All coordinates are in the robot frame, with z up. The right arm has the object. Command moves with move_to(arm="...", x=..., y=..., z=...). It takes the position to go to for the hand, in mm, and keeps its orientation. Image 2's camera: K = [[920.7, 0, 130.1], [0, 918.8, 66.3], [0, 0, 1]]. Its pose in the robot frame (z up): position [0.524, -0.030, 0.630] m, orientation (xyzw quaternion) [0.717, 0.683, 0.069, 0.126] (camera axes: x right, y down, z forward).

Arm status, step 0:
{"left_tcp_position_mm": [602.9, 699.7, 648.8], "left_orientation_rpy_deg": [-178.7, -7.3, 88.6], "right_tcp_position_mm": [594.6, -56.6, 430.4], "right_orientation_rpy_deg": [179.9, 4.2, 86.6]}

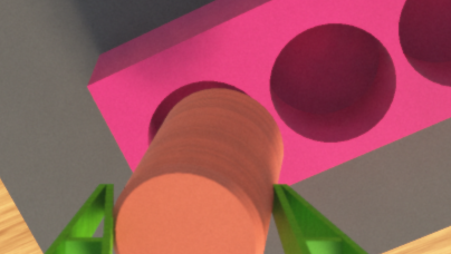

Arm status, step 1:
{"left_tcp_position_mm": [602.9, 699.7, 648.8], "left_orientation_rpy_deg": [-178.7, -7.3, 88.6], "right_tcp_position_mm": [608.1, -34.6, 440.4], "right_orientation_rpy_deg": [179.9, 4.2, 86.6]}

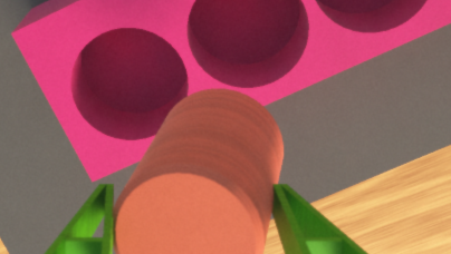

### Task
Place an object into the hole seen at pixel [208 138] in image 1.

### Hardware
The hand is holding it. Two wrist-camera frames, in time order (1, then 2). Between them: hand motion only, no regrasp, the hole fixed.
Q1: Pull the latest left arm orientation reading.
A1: [-178.7, -7.3, 88.6]
